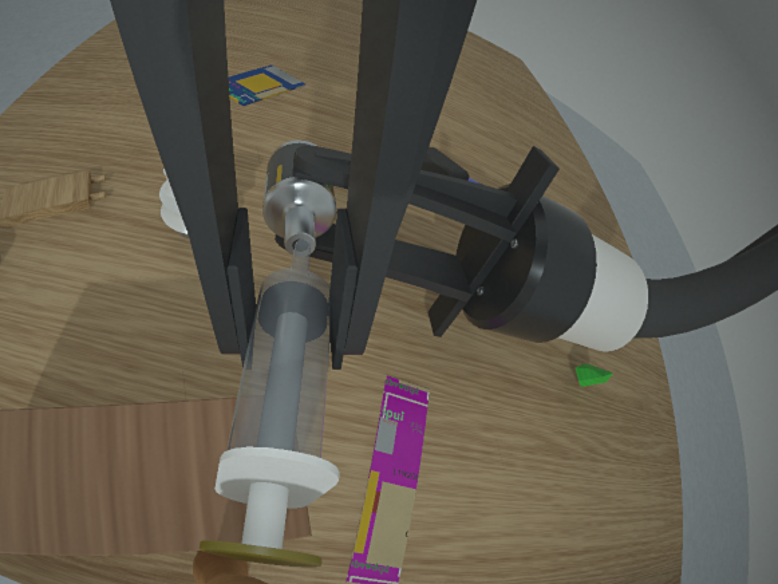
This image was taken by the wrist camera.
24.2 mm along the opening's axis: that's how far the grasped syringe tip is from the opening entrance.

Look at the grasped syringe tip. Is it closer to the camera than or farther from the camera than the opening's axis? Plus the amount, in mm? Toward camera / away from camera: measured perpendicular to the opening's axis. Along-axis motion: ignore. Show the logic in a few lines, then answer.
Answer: Tip at (303, 244), opening at (300, 245)
Gap along the axis ≈ 24.2 mm
Pushed straight in, it lands at (302, 204)
Its miss has a component of 41.1 px closer to the camera
Scale that way ≈ 2.19 px/mm
Offset = 41.1 / 2.19 = 18.8 mm
Final answer: 18.8 mm closer

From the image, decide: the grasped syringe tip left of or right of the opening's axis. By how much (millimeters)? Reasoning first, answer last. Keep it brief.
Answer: Tip at (303, 244), opening at (300, 245)
Gap along the axis ≈ 24.2 mm
Pushed straight in, it lands at (302, 204)
Its miss has a component of 2.9 px right
Scale that way ≈ 2.71 px/mm
Offset = 2.9 / 2.71 = 1.1 mm
Final answer: 1.1 mm right

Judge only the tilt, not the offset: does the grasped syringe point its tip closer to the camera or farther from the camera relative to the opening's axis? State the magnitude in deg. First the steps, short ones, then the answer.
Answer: If it were straight, the grasped syringe would be seen about 37° from end-on
It's seen about 40° from end-on
Its tail end leans 40 - 37 = 3° farther from the camera, so its tip points closer to the camera
Final answer: 3° closer

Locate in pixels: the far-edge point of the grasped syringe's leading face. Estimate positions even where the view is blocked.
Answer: (303, 250)

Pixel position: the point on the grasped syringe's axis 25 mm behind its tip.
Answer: (294, 304)

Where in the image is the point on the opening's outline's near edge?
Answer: (300, 239)

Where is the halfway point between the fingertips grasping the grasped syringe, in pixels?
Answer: (292, 337)

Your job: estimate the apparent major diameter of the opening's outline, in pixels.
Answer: 16

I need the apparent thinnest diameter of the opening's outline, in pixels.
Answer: 13

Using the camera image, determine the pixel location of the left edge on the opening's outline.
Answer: (292, 245)

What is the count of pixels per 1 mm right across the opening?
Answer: 2.6

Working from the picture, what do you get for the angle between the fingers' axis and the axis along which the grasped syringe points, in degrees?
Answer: 92

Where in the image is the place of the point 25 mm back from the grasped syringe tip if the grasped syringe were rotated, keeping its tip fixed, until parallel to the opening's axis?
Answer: (304, 302)
